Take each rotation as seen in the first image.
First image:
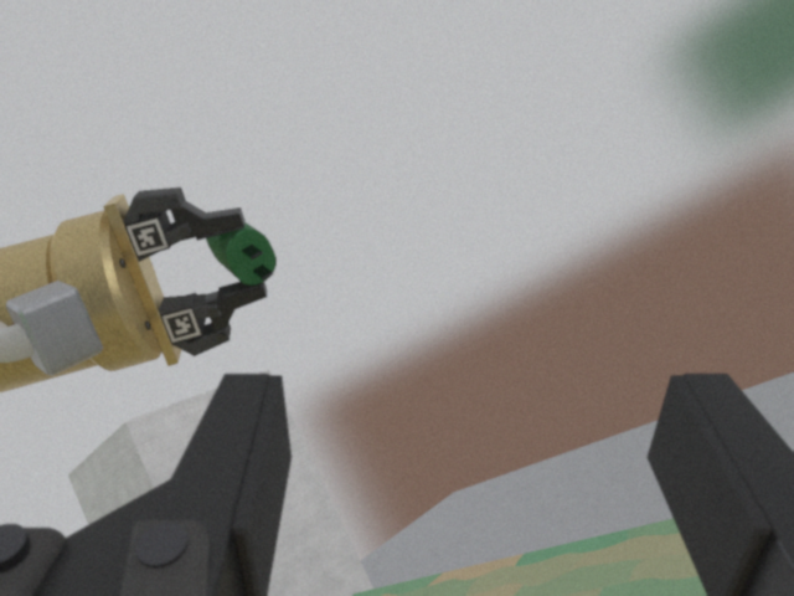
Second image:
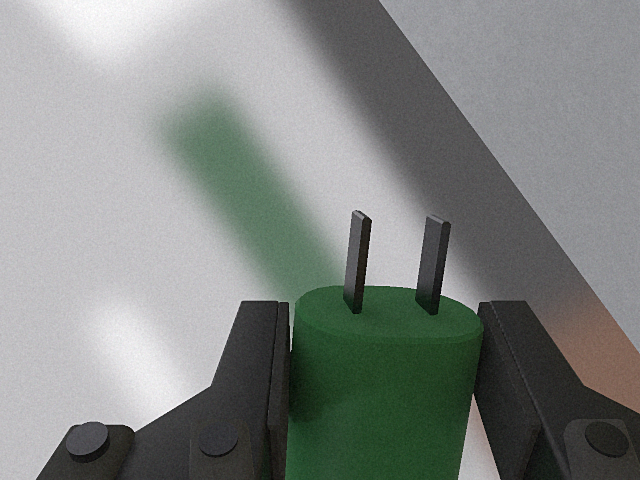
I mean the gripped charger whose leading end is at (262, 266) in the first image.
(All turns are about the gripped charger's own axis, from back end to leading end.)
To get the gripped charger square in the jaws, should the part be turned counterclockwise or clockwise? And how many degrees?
Clockwise, 11 deg
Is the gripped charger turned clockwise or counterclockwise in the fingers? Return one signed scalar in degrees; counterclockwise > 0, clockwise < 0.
+11
